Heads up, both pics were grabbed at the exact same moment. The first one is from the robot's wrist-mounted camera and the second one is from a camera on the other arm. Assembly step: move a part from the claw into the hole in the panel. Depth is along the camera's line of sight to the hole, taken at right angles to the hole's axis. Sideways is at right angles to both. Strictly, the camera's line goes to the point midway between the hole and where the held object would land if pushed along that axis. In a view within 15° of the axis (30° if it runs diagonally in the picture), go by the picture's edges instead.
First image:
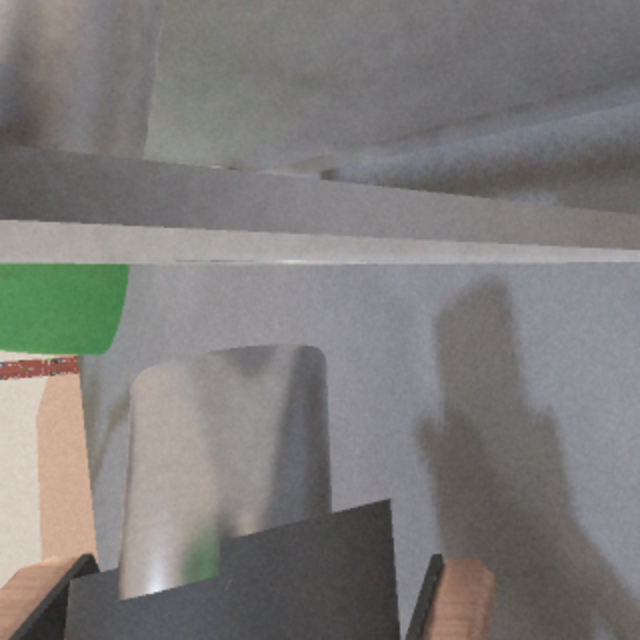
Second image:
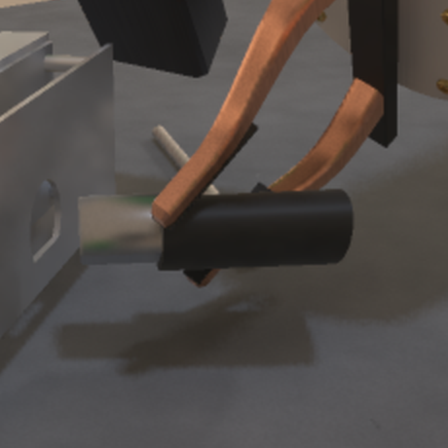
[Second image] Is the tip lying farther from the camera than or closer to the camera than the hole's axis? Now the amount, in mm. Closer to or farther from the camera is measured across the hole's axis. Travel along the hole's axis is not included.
Closer, 9.9 mm
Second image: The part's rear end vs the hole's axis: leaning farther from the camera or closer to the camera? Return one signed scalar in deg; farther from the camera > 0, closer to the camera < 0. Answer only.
17
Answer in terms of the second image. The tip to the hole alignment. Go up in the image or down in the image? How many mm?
Up, 2.8 mm
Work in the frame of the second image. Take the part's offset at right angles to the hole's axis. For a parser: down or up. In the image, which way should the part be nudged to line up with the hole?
up
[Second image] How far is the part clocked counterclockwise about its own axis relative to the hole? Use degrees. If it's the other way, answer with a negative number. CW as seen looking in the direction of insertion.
-30
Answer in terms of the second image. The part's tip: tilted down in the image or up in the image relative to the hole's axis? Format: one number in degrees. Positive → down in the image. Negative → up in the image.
8
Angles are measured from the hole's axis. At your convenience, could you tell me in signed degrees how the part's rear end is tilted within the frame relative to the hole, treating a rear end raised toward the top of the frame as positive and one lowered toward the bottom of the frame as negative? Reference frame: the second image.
+8°
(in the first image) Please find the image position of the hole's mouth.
x=289, y=261
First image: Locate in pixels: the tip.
x=235, y=365
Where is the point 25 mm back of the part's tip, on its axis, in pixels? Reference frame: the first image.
x=232, y=592
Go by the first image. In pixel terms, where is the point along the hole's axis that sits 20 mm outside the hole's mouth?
x=272, y=436
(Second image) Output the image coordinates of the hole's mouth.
x=46, y=223
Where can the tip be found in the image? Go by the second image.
x=79, y=237
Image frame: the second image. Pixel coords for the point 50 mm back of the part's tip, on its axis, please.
x=282, y=229
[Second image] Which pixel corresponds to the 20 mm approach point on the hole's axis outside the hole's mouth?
x=119, y=230
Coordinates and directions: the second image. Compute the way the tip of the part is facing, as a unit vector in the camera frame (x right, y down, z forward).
[-1.00, 0.04, 0.07]
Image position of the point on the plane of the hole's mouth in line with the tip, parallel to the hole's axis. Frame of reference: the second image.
x=31, y=233
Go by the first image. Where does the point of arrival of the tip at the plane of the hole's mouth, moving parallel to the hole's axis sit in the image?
x=247, y=262
